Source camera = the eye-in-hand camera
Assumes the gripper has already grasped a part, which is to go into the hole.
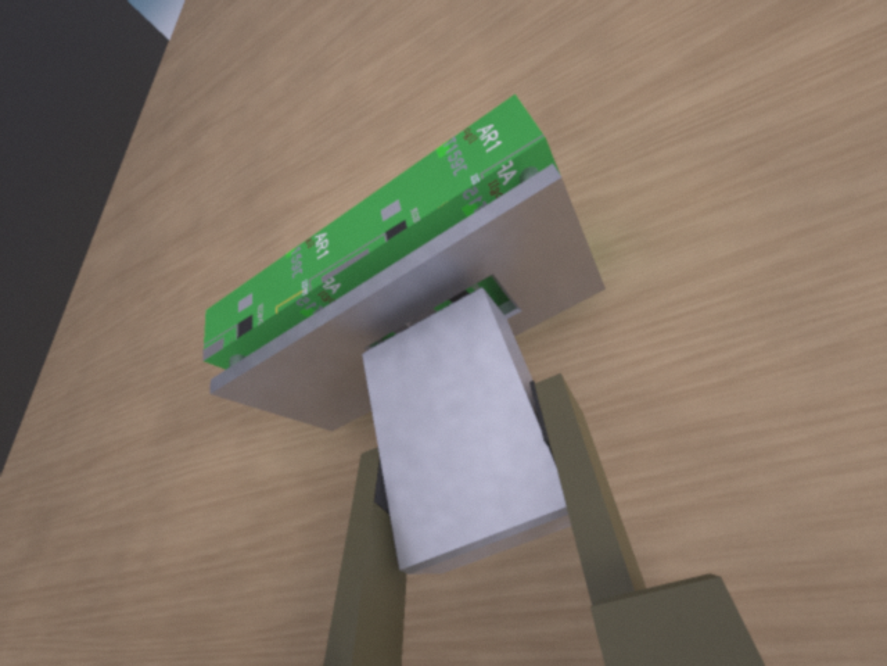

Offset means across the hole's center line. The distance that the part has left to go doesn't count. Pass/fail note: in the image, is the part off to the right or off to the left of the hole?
Off to the left
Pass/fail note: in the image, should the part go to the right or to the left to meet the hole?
To the right
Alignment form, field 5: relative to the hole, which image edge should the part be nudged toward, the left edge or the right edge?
Right edge
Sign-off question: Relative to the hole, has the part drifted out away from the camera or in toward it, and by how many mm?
In toward the camera, 7 mm
